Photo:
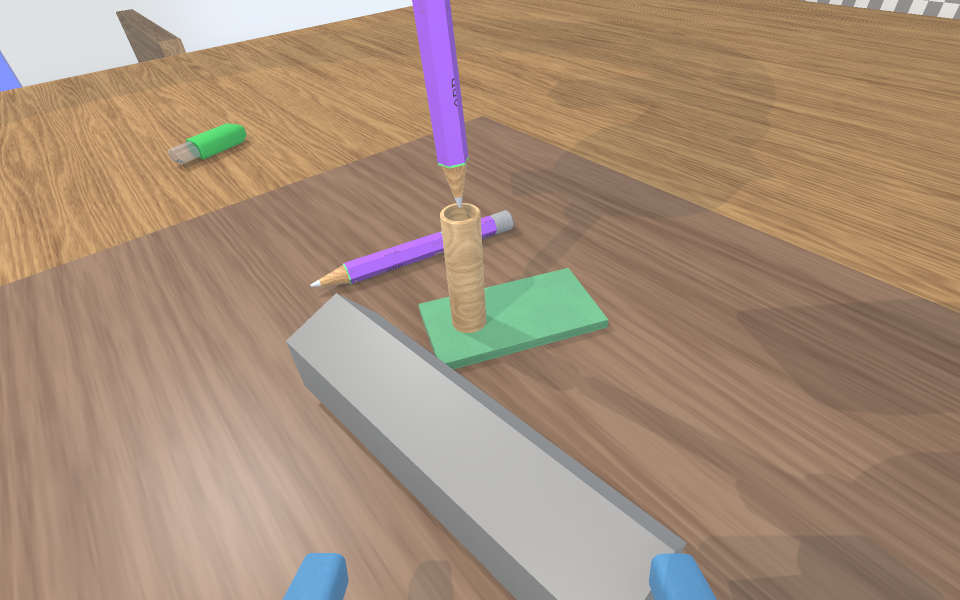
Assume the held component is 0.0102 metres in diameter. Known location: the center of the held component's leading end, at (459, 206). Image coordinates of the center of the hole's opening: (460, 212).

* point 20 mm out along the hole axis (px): (455, 157)
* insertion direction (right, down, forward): [0.05, 0.76, 0.65]
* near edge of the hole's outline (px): (460, 221)
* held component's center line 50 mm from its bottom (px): (437, 48)
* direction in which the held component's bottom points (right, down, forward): [0.10, 0.77, 0.63]

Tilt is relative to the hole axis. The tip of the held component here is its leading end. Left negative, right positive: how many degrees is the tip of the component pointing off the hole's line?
3°

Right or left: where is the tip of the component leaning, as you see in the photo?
right
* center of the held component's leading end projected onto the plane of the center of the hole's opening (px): (460, 209)
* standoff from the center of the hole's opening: 1 mm
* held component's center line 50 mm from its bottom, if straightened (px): (446, 48)

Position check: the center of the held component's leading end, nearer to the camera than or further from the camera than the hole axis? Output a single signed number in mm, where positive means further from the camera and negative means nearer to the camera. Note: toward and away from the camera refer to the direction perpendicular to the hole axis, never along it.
2
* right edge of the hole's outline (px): (476, 211)
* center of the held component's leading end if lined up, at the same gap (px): (459, 209)
